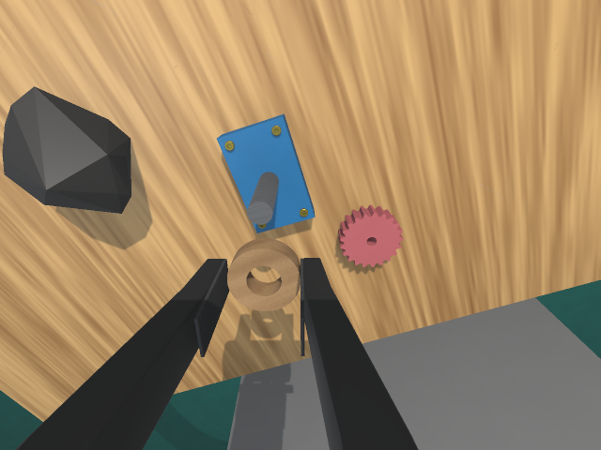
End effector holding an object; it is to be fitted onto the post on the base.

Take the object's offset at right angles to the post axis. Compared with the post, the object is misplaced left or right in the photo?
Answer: Right
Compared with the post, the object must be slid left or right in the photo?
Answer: Left
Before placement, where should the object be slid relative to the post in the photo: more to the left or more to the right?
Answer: It should be slid more to the left.
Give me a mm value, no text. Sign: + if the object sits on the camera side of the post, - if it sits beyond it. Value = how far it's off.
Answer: -6.6
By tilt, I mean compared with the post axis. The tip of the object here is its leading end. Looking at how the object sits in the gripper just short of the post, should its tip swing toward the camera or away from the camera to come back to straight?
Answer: Its tip should swing 5° toward the camera.
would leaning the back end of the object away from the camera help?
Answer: yes
